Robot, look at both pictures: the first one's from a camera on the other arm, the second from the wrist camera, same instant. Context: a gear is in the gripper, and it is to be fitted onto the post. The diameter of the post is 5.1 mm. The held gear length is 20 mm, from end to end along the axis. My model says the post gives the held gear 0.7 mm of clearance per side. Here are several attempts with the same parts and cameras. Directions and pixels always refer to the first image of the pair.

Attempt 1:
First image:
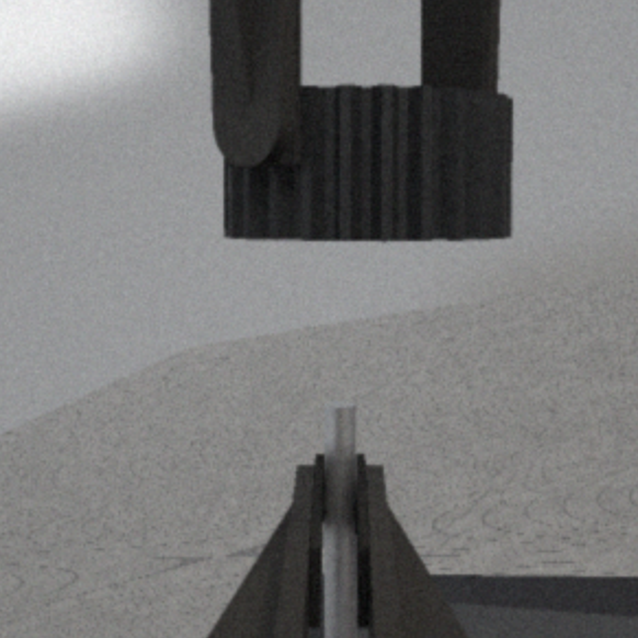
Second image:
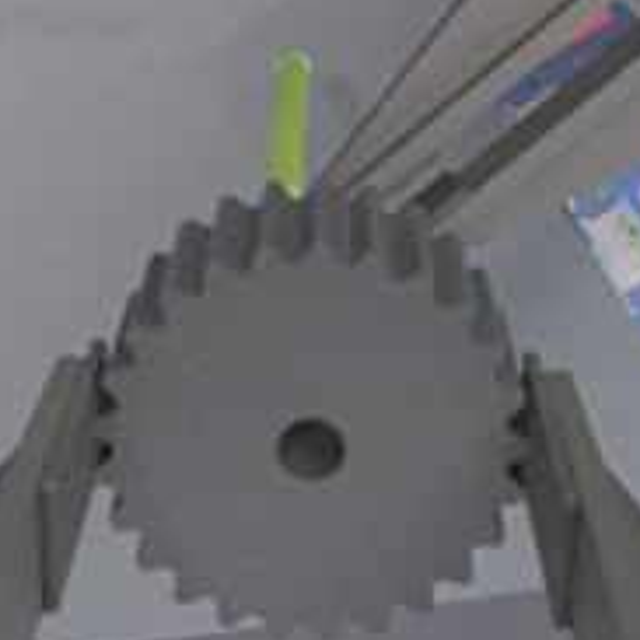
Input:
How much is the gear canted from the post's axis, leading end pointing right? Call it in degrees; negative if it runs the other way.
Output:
0
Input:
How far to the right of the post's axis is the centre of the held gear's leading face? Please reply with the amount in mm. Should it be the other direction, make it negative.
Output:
4.2
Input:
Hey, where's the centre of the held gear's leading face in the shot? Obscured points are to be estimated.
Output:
x=367, y=236

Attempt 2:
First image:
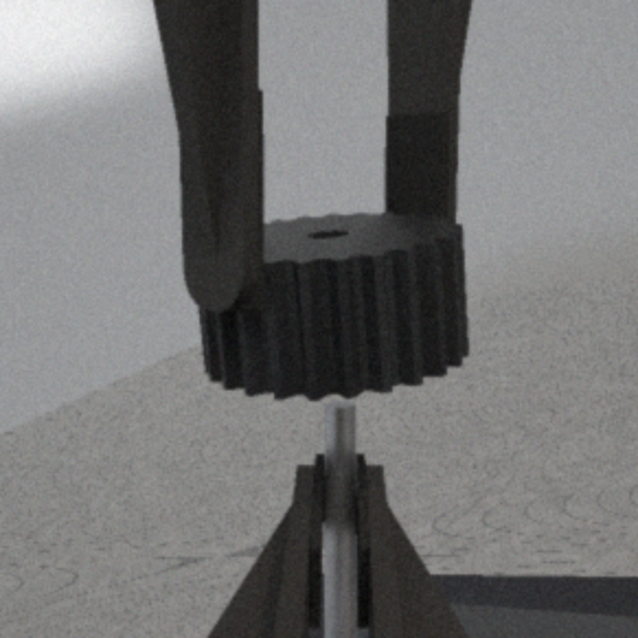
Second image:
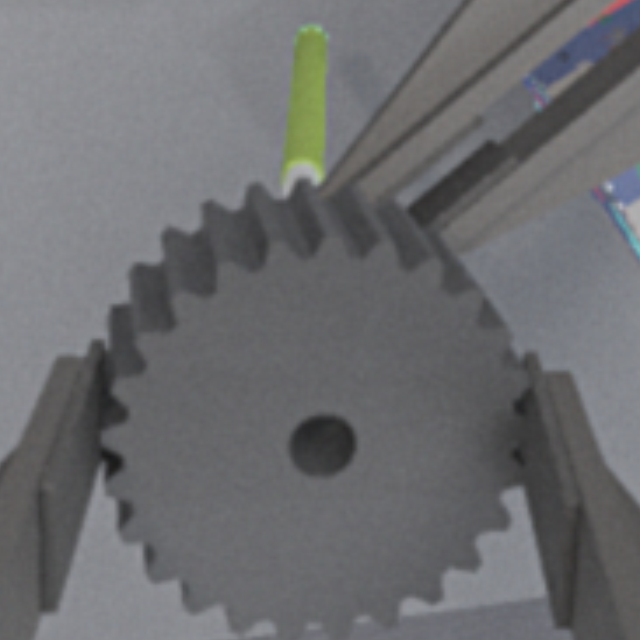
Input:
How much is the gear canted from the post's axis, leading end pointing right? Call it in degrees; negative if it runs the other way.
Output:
4
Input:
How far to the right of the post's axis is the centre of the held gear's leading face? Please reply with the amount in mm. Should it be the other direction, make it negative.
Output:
-0.4
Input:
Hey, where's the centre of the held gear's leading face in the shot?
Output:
x=337, y=356

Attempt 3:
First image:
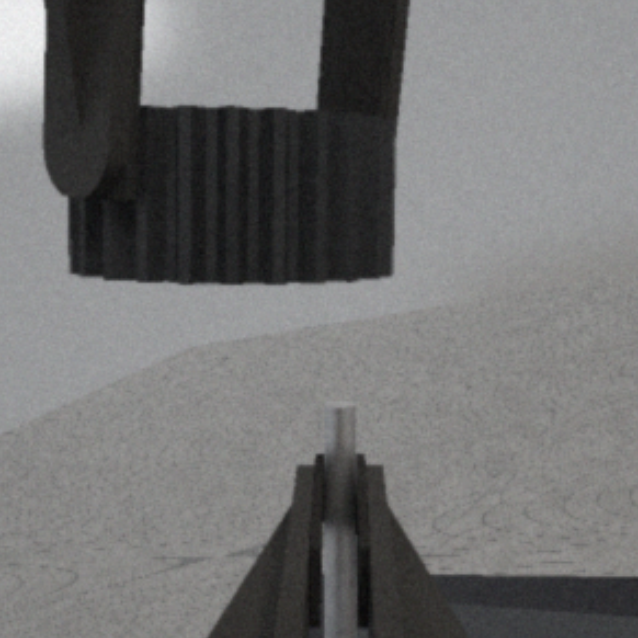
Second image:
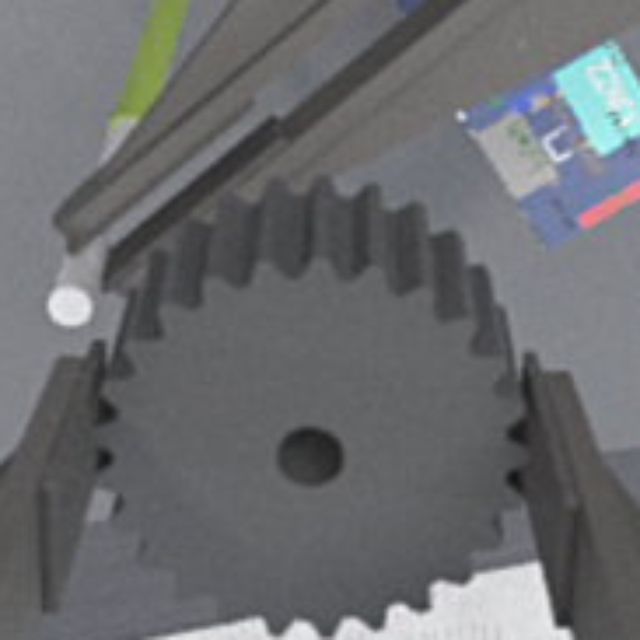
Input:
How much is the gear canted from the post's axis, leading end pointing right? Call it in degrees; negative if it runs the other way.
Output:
-1
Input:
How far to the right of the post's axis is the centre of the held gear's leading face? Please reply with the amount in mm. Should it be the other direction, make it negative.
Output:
-15.1
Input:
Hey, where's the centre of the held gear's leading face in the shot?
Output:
x=234, y=271

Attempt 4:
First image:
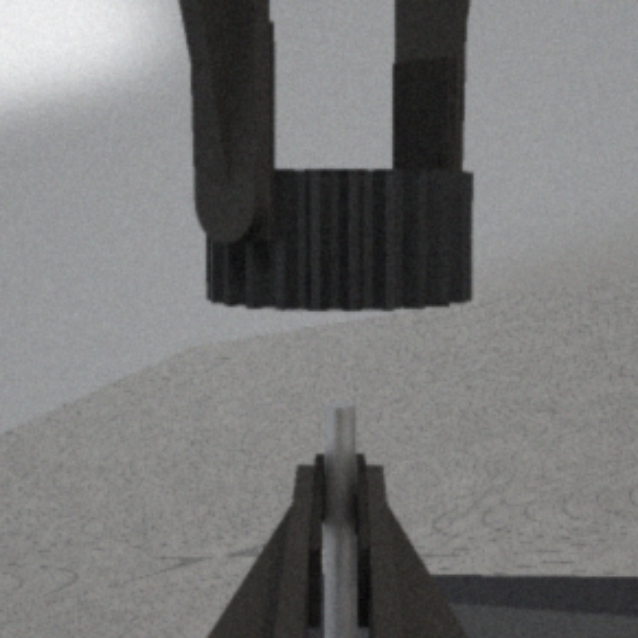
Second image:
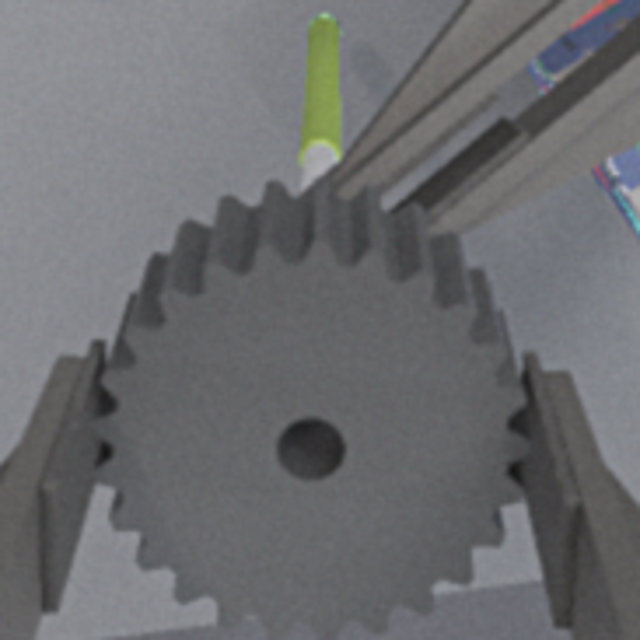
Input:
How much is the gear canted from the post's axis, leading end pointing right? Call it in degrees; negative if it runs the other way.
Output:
0
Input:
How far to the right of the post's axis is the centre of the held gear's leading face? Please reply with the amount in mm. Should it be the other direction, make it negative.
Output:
0.0
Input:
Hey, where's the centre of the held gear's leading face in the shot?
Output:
x=339, y=297

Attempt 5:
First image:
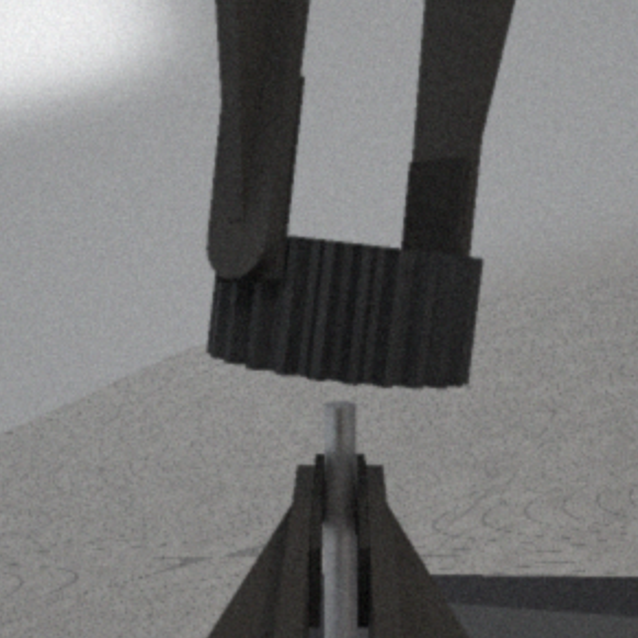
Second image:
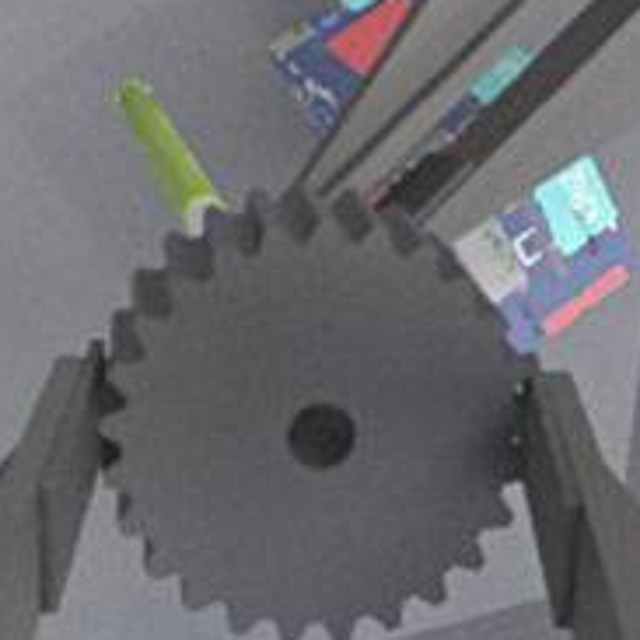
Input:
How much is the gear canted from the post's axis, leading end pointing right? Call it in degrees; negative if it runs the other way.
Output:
-7
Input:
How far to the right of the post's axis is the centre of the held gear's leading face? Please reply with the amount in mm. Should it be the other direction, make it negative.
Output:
-0.3
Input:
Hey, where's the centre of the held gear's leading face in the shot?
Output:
x=337, y=365

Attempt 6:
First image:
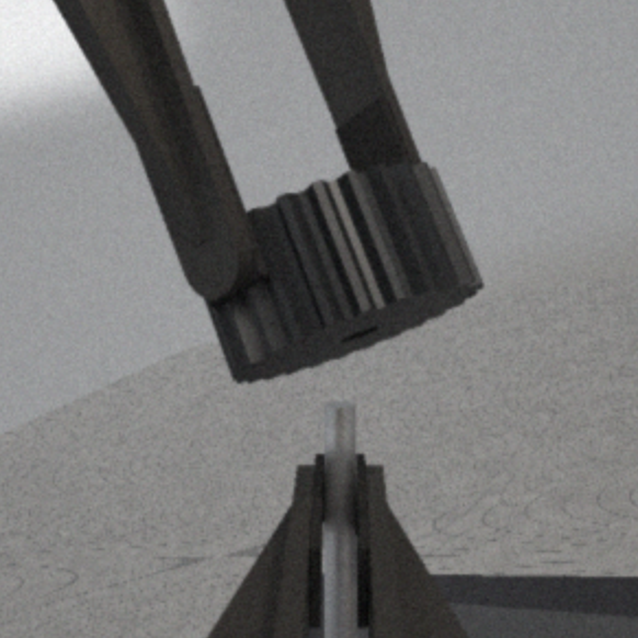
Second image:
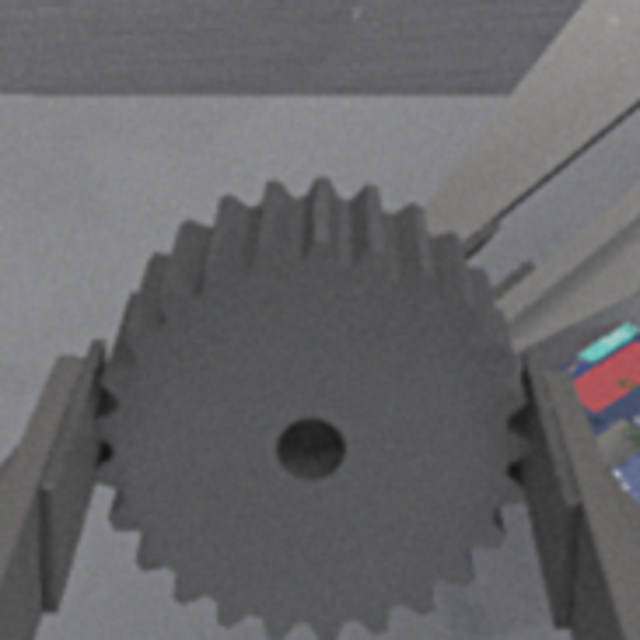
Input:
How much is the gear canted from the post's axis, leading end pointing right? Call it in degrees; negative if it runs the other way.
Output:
21
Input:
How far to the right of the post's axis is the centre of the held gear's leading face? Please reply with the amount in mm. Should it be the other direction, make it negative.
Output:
3.1
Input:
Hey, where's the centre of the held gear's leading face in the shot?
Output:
x=359, y=334
